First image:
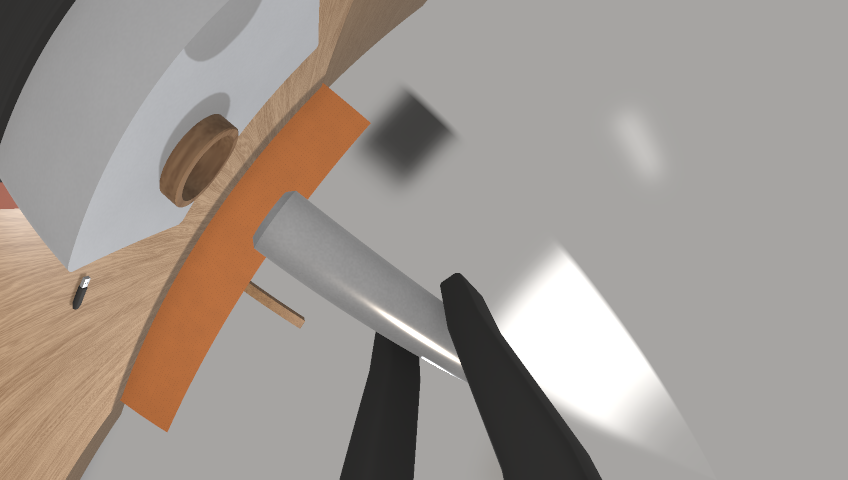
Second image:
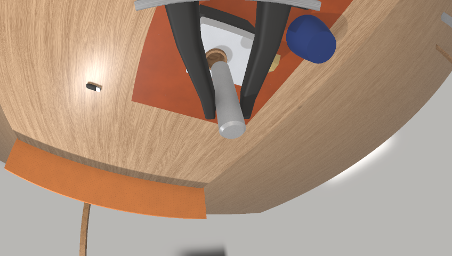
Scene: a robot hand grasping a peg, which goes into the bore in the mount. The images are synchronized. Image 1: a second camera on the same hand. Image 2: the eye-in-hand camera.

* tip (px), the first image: (269, 214)
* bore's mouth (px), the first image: (208, 168)
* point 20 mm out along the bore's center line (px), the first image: (258, 209)
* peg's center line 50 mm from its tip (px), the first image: (404, 312)
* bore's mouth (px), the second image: (215, 60)
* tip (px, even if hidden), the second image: (220, 68)
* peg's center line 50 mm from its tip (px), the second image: (225, 96)
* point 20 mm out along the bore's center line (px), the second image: (217, 69)
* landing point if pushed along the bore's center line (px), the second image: (217, 58)
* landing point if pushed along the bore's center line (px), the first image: (206, 163)

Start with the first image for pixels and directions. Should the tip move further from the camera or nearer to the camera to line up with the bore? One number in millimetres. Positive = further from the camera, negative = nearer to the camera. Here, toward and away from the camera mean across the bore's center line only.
+3.9

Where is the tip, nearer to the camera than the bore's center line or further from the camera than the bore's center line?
nearer

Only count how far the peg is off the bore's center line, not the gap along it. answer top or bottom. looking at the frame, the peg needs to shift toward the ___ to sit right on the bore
bottom

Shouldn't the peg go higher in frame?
No
